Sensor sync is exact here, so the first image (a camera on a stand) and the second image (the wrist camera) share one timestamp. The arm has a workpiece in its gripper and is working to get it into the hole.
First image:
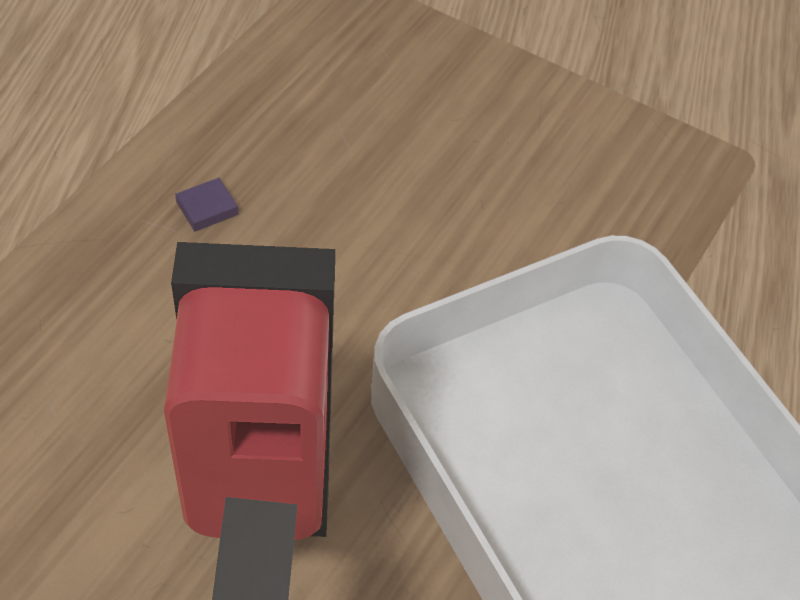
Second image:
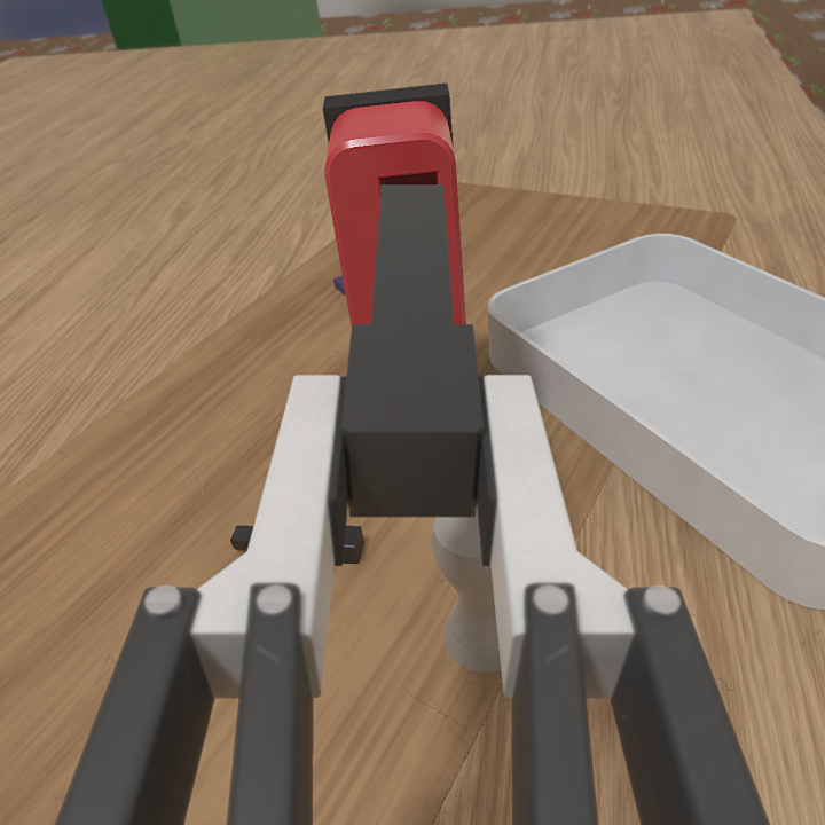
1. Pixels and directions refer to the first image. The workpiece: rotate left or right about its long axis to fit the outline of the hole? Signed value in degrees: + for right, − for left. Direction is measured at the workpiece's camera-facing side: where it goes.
-6
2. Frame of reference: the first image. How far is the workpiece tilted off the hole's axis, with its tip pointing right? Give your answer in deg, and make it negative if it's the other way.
2
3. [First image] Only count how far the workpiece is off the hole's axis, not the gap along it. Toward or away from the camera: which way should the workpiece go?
Away from the camera
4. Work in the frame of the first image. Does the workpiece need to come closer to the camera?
No.
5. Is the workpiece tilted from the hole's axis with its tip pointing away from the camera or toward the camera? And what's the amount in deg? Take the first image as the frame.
Toward, 3°
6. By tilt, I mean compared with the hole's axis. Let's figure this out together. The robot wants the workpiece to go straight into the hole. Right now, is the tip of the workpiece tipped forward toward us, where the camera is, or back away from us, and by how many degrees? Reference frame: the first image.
Forward toward us, 3 degrees.
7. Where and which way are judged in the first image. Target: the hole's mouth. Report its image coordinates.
(265, 441)
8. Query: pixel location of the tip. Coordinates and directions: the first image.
(259, 514)
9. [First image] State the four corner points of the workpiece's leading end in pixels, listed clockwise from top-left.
(225, 496), (297, 504), (291, 531), (222, 524)
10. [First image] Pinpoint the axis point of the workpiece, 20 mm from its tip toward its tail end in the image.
(250, 593)
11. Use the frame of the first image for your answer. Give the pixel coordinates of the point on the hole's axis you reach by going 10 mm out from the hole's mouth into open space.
(262, 475)
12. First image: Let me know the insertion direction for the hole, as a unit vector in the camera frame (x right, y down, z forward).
[0.01, -0.81, 0.59]
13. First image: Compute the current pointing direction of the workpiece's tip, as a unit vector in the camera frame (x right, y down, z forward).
[0.04, -0.83, 0.55]
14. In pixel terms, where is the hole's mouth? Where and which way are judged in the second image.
(411, 203)
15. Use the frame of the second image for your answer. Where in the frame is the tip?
(412, 213)
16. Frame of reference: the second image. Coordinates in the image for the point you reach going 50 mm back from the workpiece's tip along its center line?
(412, 312)
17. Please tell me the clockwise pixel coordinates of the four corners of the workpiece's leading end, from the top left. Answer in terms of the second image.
(381, 184), (443, 184), (442, 241), (382, 241)
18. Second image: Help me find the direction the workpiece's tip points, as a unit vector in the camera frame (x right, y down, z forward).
[0.00, -0.66, 0.75]
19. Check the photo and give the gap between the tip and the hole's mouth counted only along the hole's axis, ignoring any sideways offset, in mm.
24.6 mm
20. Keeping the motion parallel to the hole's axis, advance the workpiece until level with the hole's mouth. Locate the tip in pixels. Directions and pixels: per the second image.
(410, 181)
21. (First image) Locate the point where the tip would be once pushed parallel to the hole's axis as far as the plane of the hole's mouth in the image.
(266, 427)
